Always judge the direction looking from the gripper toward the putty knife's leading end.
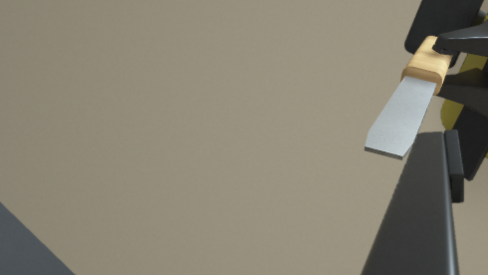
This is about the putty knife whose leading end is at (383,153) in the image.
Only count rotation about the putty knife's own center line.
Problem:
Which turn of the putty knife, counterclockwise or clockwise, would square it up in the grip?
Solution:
counterclockwise
